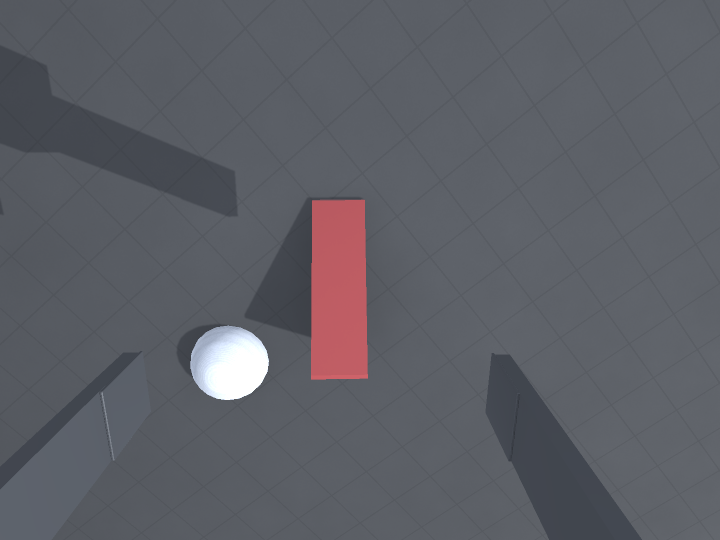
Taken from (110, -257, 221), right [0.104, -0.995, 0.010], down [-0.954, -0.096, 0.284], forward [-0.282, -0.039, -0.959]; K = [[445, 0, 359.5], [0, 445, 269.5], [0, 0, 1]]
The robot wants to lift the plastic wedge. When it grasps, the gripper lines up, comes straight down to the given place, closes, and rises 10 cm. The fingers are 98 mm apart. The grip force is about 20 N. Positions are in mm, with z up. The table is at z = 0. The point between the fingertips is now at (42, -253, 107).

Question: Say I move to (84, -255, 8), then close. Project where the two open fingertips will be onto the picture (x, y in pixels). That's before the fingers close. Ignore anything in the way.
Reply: (241, 193) and (447, 195)

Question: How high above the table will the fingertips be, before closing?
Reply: 8 mm

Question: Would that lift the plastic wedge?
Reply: No.

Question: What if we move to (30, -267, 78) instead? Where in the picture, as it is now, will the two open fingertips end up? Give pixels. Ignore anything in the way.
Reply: (223, 370) and (495, 371)

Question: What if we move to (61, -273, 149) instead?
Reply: (150, 419) and (674, 420)
